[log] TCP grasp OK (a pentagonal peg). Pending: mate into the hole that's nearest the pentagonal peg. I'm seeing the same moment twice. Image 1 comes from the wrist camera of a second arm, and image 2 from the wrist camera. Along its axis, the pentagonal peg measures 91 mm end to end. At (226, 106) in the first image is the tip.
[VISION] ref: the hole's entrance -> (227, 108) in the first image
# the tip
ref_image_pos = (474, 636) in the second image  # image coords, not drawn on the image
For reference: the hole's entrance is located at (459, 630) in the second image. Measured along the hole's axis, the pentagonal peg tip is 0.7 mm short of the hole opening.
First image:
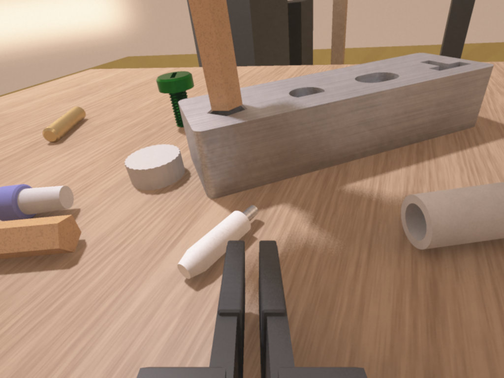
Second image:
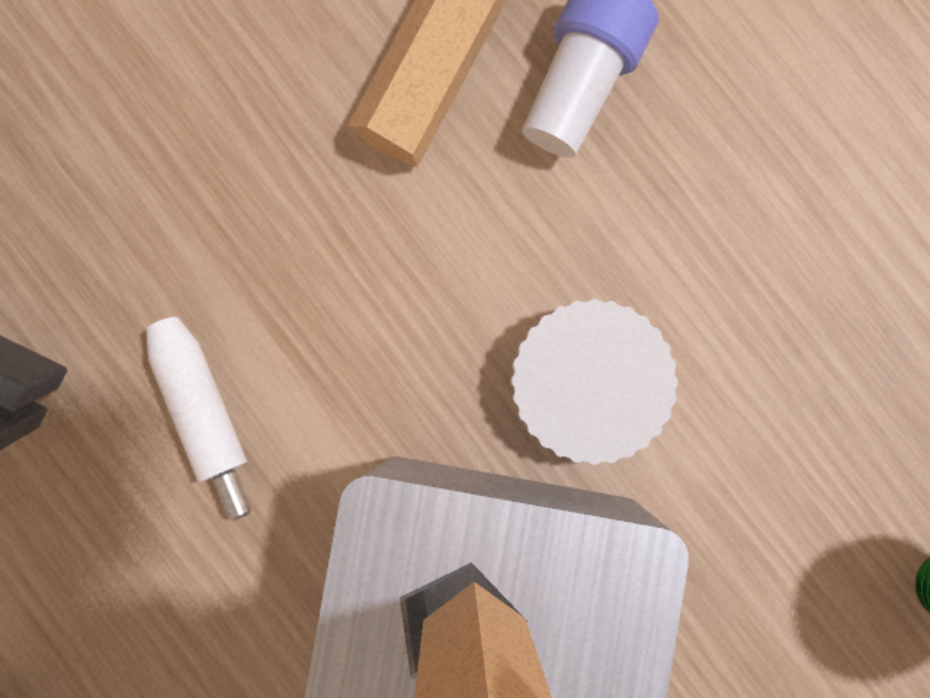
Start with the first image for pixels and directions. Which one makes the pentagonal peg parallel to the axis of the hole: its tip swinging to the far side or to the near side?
far side
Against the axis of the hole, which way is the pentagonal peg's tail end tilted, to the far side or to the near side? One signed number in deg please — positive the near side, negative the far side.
-2.4
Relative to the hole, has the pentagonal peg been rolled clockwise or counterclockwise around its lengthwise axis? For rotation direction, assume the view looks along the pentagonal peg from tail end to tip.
counterclockwise
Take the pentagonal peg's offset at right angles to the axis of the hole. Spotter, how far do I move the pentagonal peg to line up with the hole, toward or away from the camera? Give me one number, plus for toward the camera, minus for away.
+3 mm
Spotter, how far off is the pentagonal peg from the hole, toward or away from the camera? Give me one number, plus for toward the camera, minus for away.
-3 mm
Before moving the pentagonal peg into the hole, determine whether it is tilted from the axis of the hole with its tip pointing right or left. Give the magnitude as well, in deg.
1.9 degrees right
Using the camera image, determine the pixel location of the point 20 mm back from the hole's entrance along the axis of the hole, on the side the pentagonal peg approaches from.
(222, 72)
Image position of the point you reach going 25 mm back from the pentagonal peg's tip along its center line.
(218, 60)
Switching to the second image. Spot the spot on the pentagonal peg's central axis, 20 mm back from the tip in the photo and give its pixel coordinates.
(478, 673)
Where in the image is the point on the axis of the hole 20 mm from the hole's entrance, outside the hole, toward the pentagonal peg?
(454, 668)
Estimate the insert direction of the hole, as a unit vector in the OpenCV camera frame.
[0.03, 0.04, 1.00]
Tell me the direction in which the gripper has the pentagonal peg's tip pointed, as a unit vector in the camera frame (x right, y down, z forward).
[-0.02, 0.06, 1.00]
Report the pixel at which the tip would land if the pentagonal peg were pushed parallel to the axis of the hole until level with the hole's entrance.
(474, 634)
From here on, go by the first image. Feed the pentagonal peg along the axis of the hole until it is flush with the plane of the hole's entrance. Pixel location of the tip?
(226, 107)
